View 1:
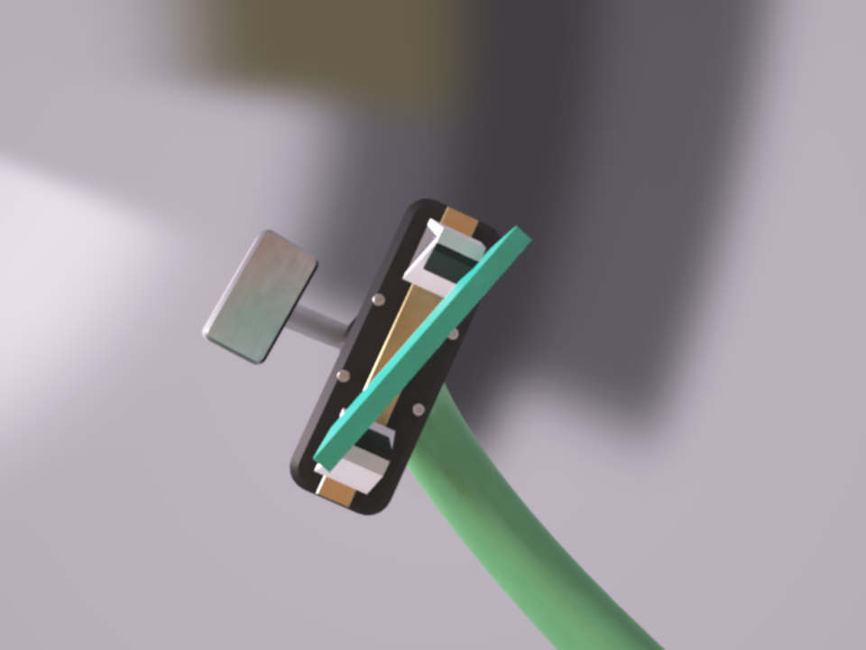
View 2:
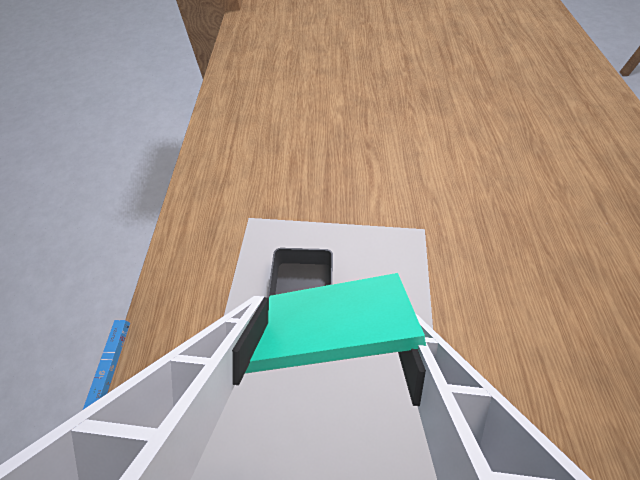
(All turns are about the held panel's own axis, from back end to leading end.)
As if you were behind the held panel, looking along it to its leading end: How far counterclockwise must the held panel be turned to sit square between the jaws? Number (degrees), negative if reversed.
-17

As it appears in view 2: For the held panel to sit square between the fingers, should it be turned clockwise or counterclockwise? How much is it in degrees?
clockwise, 17°

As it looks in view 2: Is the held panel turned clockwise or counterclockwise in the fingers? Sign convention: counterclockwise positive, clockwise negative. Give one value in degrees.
+17

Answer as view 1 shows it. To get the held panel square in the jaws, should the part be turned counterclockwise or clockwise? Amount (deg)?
counterclockwise, 17°
